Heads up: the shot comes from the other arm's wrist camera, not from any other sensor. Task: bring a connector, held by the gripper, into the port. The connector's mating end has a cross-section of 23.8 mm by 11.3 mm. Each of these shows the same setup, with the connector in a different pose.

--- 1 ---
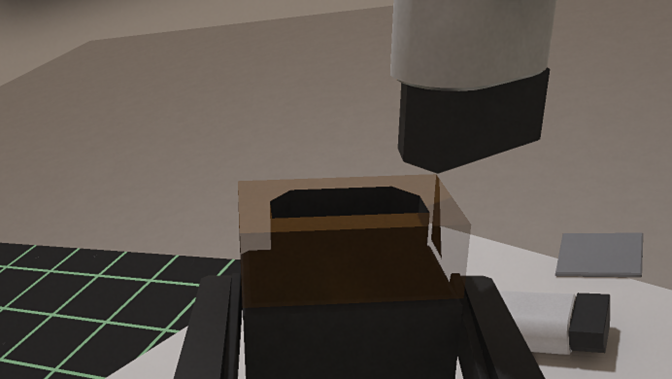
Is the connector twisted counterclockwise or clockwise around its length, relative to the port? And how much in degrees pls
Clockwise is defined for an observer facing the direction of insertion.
35° counterclockwise
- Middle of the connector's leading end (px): (462, 147)
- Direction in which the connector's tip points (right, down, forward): [0.01, 0.89, 0.45]

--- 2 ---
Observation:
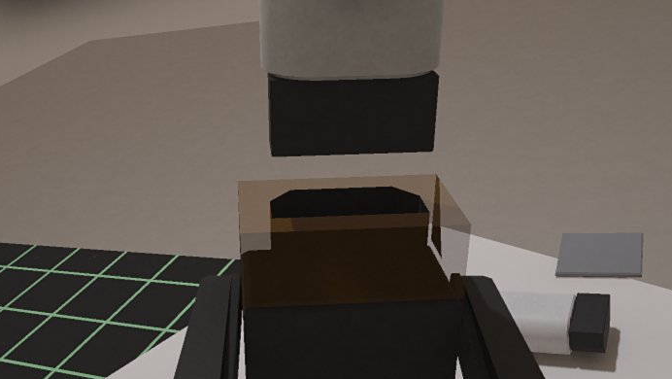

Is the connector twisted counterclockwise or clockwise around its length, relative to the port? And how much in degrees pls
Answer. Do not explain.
0°
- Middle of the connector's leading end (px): (347, 143)
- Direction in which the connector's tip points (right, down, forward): [0.01, 0.89, 0.45]

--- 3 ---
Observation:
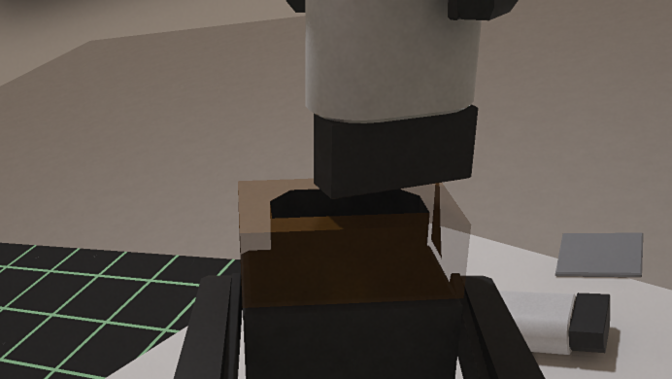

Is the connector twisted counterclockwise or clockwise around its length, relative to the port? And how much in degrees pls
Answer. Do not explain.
17° counterclockwise
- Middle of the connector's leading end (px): (386, 177)
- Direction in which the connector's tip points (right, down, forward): [0.01, 0.89, 0.45]

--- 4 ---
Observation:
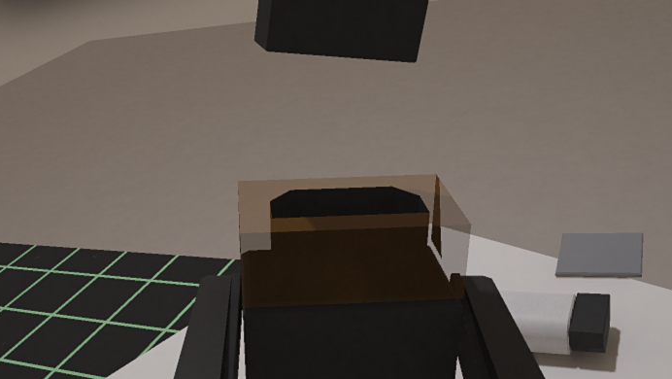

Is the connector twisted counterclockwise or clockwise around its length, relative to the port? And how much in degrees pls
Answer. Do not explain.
13° counterclockwise
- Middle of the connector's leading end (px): (330, 49)
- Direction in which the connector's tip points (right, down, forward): [-0.13, 0.89, 0.43]

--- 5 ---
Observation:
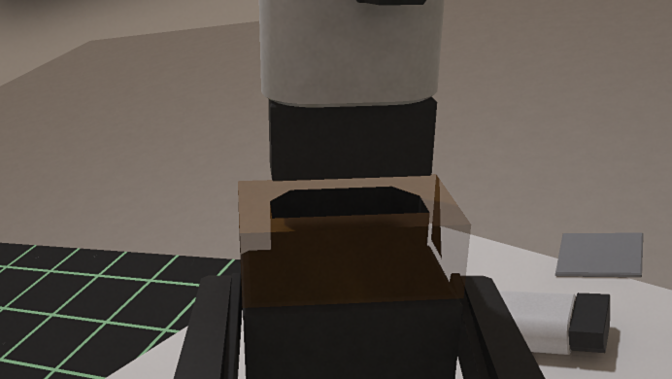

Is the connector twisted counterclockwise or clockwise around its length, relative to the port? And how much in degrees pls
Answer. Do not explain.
0°
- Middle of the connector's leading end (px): (347, 166)
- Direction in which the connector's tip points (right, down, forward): [0.01, 0.89, 0.45]
